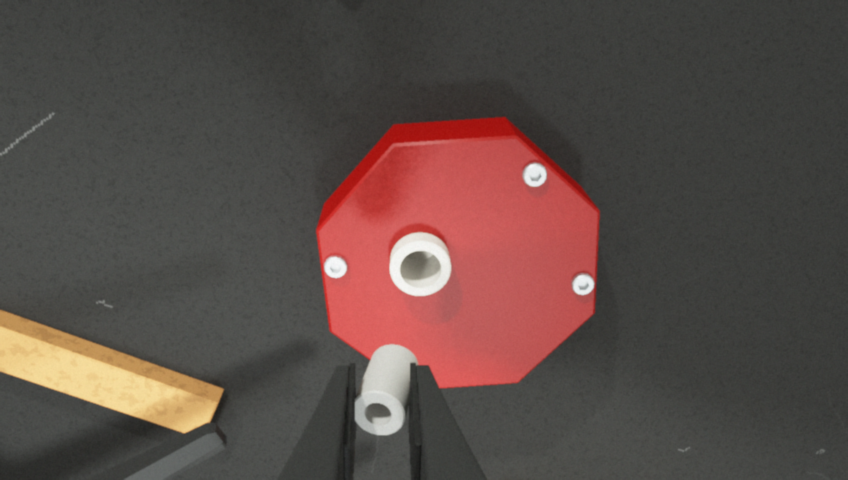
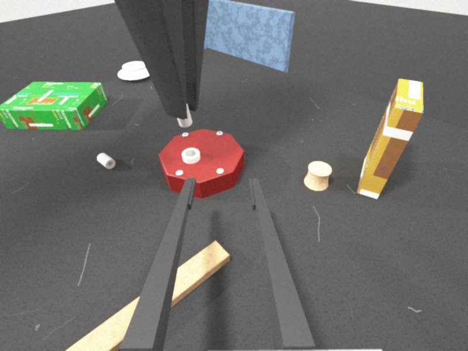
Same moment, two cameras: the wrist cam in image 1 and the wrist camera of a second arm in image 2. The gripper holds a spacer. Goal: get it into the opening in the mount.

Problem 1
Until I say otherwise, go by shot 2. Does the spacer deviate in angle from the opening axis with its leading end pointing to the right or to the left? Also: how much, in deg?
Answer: right, 6 degrees
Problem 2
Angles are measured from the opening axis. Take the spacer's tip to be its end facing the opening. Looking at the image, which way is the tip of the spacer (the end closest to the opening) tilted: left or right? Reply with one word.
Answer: right
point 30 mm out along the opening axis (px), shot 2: (186, 127)
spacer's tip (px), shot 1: (394, 365)
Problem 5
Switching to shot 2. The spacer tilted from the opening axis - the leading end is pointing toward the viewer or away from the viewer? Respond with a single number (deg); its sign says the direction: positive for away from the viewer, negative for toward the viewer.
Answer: 9
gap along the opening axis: 41 mm
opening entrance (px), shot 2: (190, 153)
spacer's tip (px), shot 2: (185, 122)
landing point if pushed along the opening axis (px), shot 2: (191, 158)
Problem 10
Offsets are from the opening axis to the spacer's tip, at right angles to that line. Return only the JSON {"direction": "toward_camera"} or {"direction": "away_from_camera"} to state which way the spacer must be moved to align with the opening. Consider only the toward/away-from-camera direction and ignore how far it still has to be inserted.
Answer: {"direction": "away_from_camera"}
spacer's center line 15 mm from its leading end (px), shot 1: (381, 405)
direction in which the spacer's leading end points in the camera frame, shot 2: [0.09, 0.60, 0.80]
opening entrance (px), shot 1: (420, 269)
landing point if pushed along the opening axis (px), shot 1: (395, 285)
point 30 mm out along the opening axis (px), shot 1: (423, 323)
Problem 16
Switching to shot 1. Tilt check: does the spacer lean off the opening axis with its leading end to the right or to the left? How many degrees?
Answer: right, 11 degrees
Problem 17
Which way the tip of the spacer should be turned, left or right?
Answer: It should be turned to the left.
